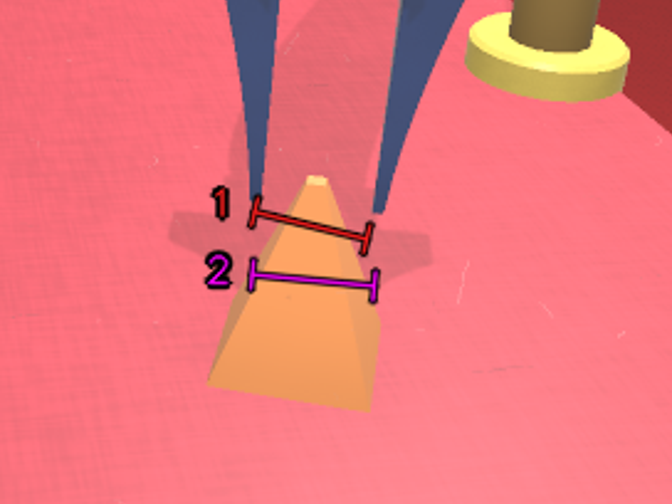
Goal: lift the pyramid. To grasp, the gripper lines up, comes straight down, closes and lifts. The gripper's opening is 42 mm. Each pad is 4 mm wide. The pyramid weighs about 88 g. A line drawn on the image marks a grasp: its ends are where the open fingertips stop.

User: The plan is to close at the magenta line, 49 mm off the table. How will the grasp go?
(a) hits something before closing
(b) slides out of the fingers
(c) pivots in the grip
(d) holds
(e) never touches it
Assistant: e
